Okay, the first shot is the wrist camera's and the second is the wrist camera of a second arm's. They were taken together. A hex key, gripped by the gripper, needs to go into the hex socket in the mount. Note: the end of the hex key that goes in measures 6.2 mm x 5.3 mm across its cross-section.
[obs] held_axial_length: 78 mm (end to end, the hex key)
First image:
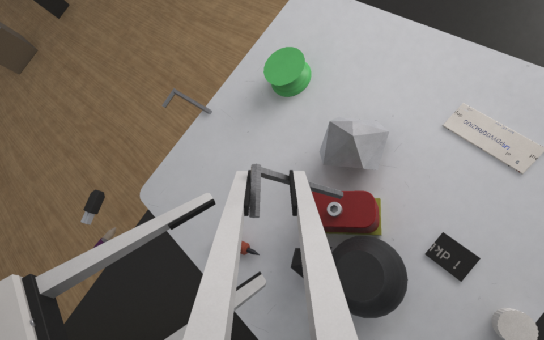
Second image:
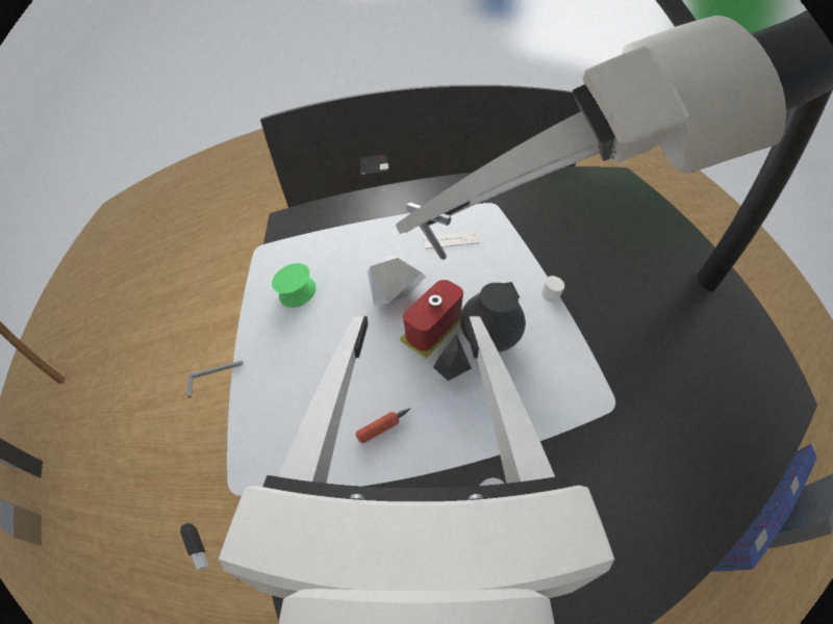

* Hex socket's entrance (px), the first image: [334, 208]
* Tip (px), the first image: [340, 194]
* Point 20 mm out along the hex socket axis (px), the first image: [328, 204]
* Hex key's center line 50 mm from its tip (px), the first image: [288, 179]
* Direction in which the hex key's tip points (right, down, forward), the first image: [0.76, 0.24, 0.60]
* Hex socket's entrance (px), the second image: [435, 300]
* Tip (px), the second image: [443, 257]
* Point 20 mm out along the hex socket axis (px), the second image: [435, 285]
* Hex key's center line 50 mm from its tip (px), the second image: [425, 227]
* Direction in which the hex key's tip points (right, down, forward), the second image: [0.33, 0.25, 0.91]
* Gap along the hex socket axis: 42 mm
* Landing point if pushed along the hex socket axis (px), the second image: [442, 290]
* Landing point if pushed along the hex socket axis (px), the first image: [350, 206]

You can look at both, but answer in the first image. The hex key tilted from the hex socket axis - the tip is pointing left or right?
Right

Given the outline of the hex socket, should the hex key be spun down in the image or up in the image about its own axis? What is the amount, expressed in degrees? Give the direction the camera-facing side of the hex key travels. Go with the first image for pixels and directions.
Hard to tell from this view: somewhere between 10° up and 22° down. A closer look or another angle would help.

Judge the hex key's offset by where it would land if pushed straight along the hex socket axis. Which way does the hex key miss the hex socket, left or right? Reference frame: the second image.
right
